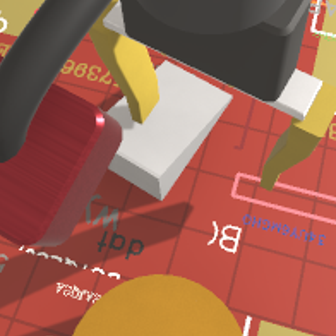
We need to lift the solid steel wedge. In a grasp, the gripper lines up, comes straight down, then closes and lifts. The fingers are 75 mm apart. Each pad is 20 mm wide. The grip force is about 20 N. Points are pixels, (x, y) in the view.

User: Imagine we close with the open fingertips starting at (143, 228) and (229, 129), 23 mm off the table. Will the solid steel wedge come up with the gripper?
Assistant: No.
